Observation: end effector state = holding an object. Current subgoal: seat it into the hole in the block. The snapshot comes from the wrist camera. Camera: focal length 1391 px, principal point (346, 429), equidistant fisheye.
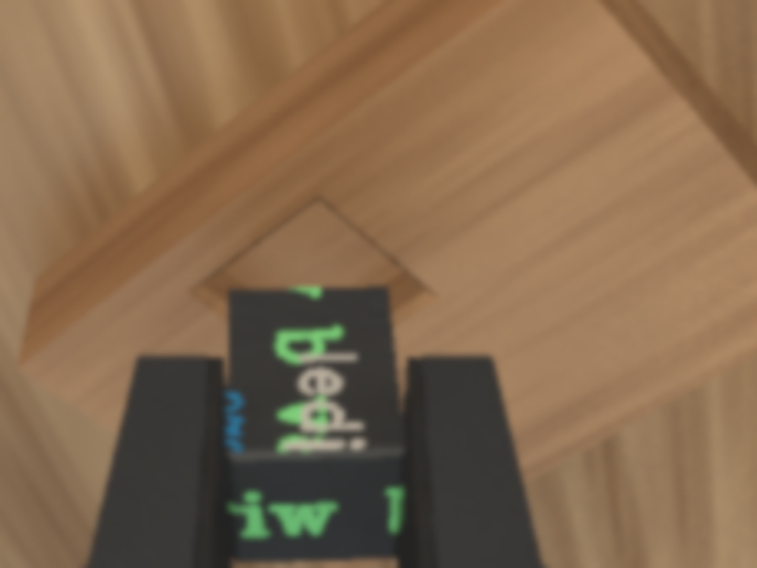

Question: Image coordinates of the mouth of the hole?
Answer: (313, 294)

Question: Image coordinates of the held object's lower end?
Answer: (308, 342)

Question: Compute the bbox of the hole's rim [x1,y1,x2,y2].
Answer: [200, 206, 426, 373]

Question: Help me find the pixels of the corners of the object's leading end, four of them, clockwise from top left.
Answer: (234, 290), (382, 286), (377, 391), (239, 394)

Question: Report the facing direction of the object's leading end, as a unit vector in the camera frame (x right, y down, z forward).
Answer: [-0.05, -0.73, 0.69]

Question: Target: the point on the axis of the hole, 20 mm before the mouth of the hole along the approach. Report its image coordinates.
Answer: (315, 433)

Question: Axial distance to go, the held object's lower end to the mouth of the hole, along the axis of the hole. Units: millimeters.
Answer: 6.8 mm

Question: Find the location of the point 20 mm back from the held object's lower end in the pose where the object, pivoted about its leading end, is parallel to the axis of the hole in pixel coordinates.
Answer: (309, 490)

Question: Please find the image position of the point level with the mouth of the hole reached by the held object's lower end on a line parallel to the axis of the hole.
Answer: (308, 298)

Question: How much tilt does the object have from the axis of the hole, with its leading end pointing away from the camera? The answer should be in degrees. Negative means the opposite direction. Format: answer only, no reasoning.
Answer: 1

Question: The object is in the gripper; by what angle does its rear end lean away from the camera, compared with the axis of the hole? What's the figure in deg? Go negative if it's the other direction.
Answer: -1

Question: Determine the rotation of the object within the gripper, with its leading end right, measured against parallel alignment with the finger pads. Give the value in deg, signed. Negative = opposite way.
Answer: -2

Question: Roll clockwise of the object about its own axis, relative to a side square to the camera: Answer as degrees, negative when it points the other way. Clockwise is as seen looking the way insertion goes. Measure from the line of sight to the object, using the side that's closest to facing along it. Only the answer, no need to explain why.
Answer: 2
